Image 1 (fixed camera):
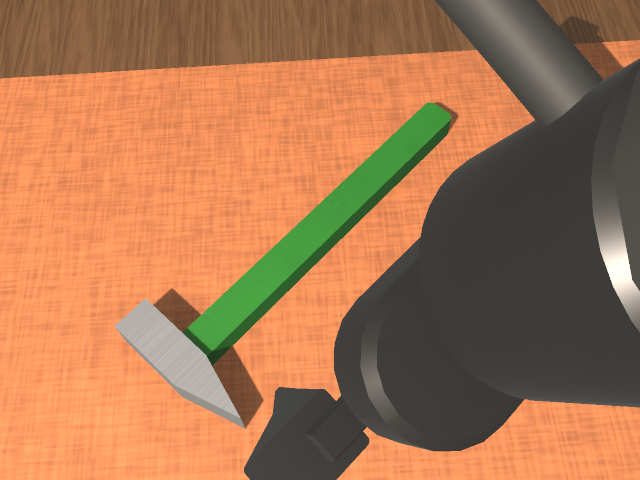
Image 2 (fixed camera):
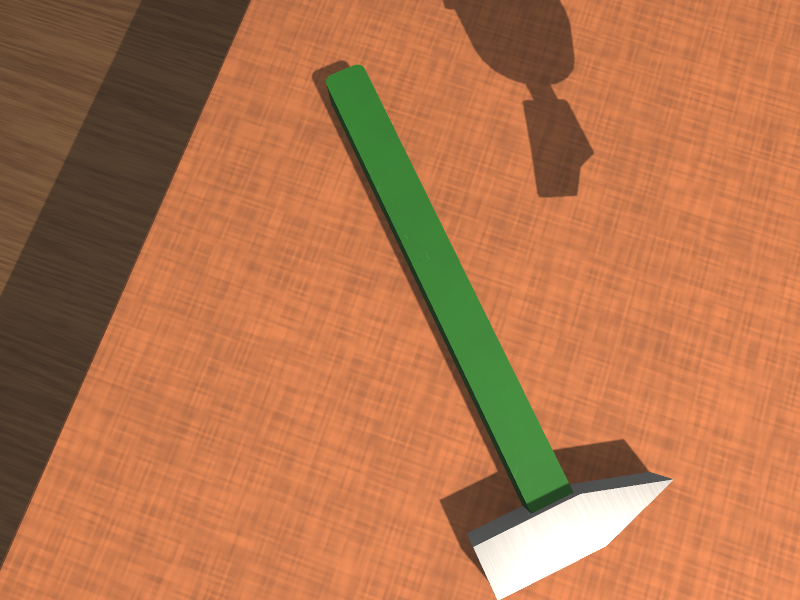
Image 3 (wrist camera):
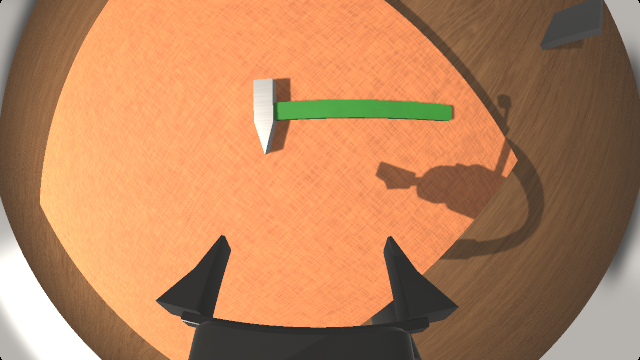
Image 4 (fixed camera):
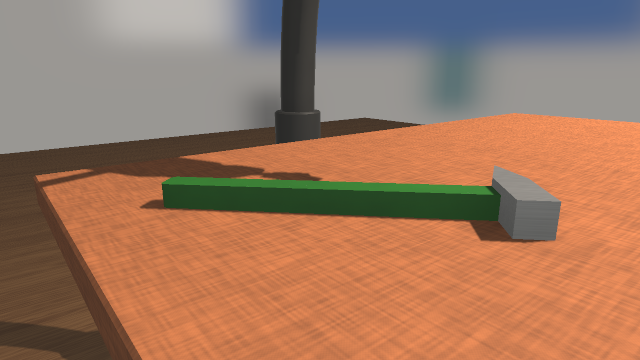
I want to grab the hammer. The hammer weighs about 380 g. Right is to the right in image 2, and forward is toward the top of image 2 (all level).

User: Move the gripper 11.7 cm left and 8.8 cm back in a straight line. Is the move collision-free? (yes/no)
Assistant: yes
